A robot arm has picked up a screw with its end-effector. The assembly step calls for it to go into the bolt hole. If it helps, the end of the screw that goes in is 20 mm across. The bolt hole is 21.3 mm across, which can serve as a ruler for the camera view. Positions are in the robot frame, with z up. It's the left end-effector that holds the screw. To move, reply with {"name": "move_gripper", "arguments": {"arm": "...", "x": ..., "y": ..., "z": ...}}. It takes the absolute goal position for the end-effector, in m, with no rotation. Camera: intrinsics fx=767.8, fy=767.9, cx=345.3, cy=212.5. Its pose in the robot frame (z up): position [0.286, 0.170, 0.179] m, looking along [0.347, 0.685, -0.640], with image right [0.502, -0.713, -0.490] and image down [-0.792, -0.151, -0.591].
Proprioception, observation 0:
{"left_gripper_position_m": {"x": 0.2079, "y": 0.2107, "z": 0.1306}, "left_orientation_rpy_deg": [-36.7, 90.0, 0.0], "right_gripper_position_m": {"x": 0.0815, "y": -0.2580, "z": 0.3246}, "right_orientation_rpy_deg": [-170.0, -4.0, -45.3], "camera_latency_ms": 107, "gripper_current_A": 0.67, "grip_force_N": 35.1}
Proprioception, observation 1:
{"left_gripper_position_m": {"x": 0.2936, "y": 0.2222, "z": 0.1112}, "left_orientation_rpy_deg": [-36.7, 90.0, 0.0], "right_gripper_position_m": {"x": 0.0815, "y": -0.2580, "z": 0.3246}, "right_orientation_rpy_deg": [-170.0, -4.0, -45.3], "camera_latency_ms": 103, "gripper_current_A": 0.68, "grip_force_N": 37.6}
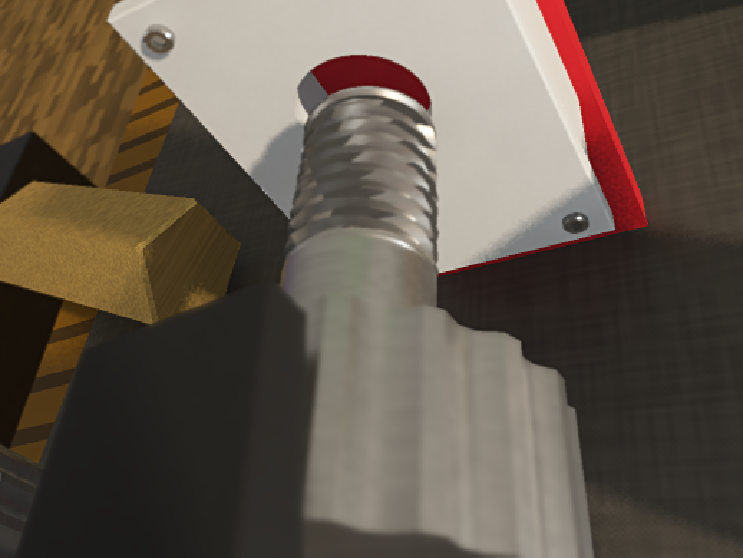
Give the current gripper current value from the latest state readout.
0.68 A
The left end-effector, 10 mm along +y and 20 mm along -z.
{"name": "move_gripper", "arguments": {"arm": "left", "x": 0.2936, "y": 0.2322, "z": 0.0912}}
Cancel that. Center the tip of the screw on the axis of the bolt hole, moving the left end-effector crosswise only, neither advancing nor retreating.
{"name": "move_gripper", "arguments": {"arm": "left", "x": 0.2927, "y": 0.2238, "z": 0.1112}}
